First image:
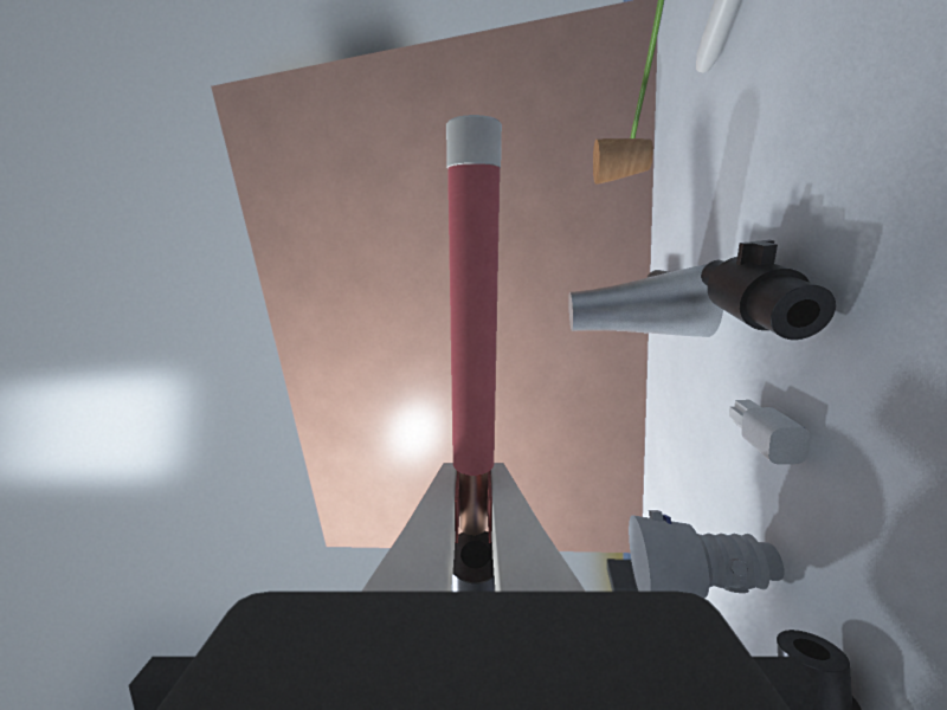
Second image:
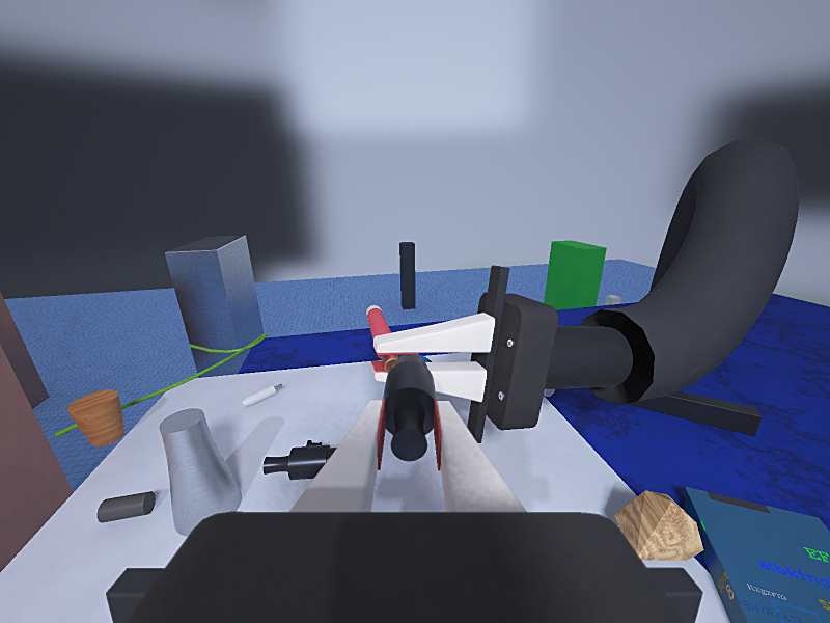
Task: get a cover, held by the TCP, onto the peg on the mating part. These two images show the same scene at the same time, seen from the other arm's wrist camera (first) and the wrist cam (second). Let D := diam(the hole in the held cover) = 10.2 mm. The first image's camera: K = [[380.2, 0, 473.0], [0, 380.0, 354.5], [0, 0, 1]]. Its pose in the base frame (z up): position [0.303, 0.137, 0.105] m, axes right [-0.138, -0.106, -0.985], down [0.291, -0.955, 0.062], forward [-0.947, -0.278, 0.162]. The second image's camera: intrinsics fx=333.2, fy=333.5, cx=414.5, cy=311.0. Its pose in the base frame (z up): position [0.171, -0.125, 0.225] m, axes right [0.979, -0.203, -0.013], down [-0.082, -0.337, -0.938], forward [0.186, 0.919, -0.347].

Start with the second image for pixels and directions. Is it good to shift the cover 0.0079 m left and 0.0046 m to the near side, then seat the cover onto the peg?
Not yet. Swing the cover's back end 10 deg right and 4 deg to the far side, pivoting on its leading end. Then make that move, and guide it straight on.
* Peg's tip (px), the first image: (473, 526)
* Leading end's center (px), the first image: (475, 554)
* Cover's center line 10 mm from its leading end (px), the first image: (475, 572)
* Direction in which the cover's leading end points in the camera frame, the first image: [-0.01, -0.88, -0.47]
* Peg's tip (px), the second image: (393, 366)
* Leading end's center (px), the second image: (410, 370)
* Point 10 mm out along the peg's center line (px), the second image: (395, 374)
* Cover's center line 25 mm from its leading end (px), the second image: (409, 391)
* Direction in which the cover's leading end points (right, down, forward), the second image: [-0.01, -0.23, 0.97]
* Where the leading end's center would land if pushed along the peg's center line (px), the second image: (408, 368)
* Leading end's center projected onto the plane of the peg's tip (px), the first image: (475, 546)
